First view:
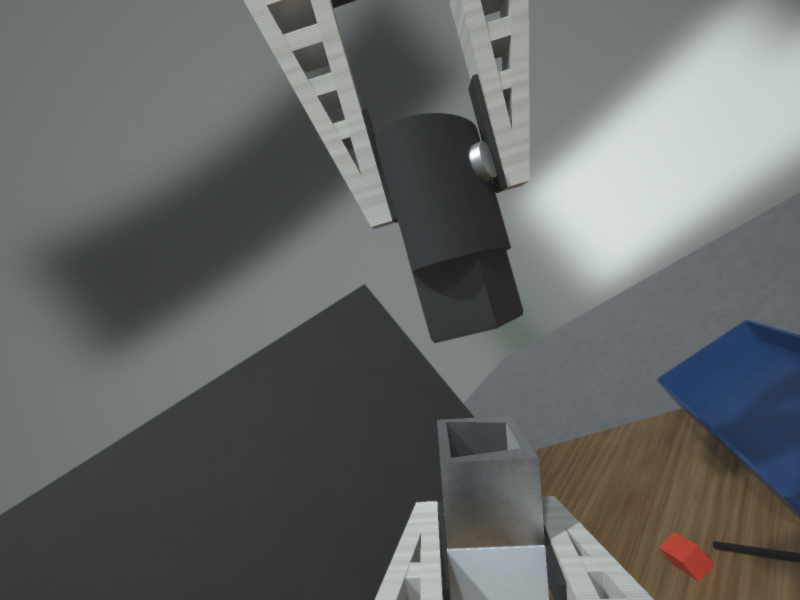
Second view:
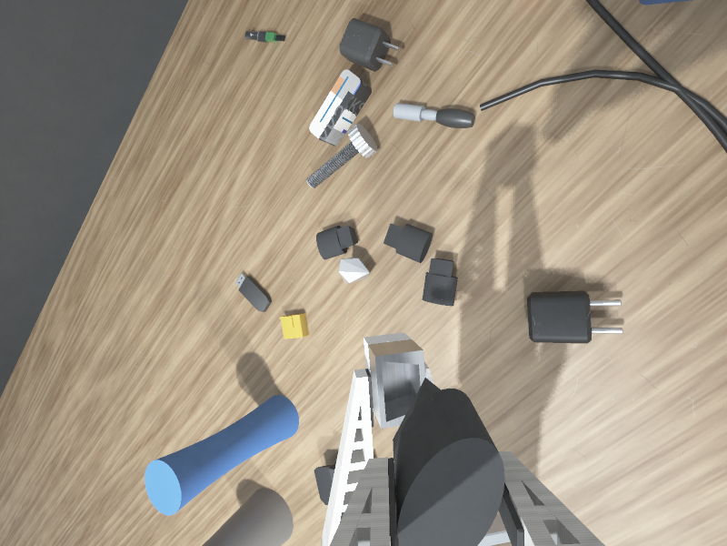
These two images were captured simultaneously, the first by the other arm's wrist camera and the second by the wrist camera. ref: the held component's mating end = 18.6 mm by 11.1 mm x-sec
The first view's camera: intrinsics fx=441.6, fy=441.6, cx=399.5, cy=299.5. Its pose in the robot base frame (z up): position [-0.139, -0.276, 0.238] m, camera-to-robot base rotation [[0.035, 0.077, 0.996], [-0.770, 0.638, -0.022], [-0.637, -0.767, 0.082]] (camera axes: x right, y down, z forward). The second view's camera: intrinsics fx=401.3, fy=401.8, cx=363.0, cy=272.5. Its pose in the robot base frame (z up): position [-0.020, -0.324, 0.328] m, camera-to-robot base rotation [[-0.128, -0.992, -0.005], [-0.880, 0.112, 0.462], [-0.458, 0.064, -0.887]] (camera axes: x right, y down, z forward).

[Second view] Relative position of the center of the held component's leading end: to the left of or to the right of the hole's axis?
right
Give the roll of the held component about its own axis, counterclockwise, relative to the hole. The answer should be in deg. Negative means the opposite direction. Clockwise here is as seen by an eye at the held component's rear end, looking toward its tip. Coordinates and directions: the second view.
-31
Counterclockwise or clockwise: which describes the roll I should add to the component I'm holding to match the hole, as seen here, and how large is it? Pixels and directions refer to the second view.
Counterclockwise, 31°.
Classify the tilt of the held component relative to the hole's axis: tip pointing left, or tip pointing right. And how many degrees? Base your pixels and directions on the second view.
11° right
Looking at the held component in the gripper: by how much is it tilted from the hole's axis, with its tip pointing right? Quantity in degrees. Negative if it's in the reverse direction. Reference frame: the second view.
11
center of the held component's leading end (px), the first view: (483, 327)
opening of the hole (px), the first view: (480, 436)
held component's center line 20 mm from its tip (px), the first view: (452, 220)
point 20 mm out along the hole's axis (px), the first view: (472, 326)
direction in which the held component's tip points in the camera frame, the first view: [0.27, 0.96, -0.02]
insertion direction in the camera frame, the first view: [0.08, 1.00, 0.02]
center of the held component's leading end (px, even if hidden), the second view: (427, 416)
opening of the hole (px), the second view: (402, 389)
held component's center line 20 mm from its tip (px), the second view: (438, 458)
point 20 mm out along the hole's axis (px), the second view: (421, 418)
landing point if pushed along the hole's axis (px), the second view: (408, 388)
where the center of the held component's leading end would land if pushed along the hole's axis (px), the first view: (491, 435)
